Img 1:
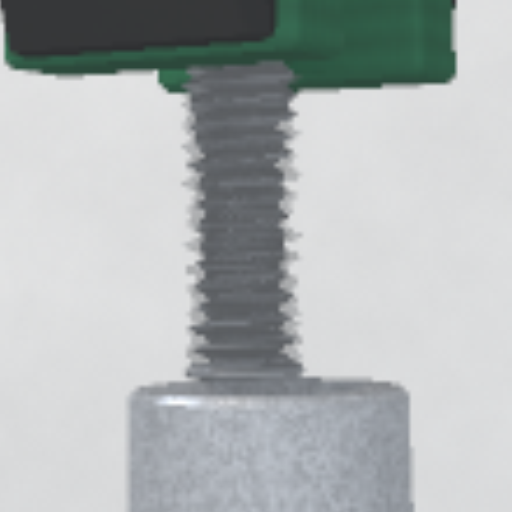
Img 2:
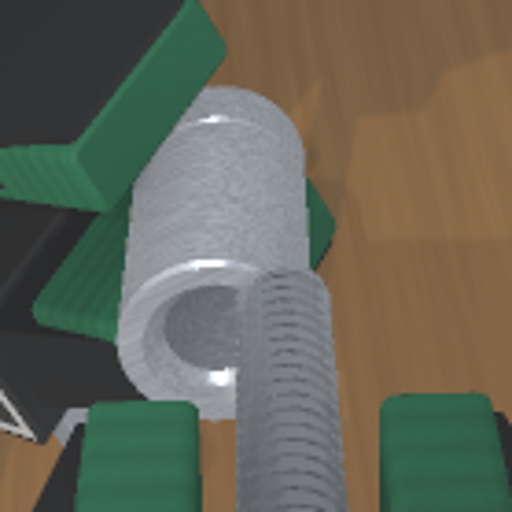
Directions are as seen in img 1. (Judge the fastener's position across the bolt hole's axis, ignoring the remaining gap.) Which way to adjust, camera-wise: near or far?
Near.

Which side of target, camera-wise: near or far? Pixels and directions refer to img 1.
Far.

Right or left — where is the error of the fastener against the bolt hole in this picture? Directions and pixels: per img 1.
Left

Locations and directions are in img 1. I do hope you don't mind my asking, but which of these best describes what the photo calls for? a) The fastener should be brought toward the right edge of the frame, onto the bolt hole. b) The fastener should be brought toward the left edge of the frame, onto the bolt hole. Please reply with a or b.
a
